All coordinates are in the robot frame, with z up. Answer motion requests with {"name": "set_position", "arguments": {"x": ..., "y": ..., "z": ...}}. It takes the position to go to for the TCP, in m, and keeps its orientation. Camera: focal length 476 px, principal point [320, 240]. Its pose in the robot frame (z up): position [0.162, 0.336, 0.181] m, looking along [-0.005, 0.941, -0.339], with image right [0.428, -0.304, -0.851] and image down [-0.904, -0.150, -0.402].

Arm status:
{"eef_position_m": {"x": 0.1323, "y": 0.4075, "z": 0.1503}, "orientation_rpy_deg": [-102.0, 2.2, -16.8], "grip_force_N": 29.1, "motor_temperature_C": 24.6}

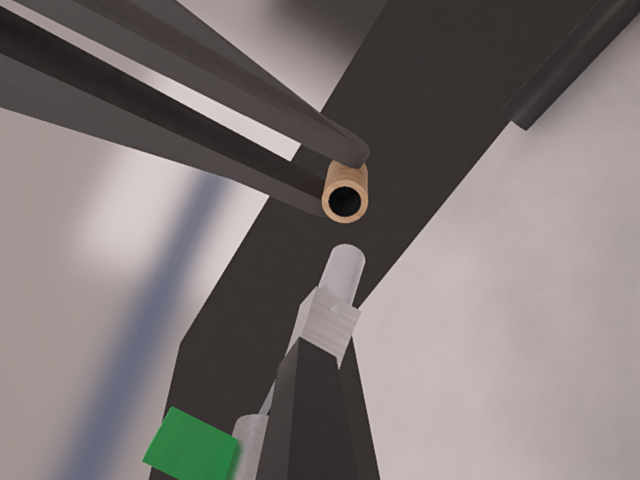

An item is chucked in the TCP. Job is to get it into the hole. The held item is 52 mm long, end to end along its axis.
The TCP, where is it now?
{"x": 0.1323, "y": 0.4075, "z": 0.1503}
